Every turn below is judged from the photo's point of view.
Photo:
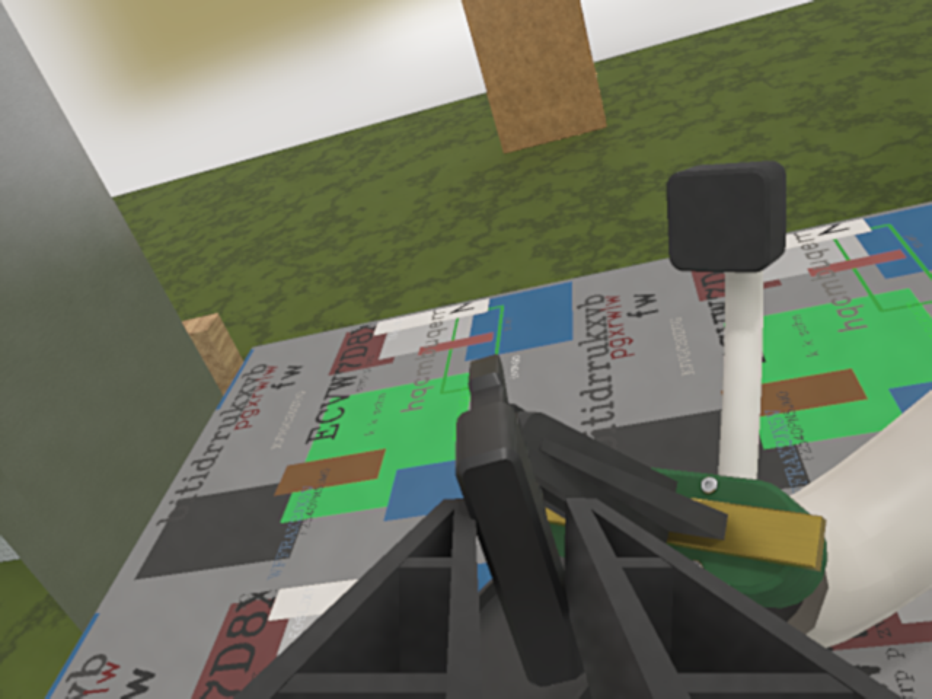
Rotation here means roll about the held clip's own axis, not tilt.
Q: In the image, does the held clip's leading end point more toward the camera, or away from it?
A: Away
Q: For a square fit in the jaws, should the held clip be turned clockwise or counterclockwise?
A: Clockwise
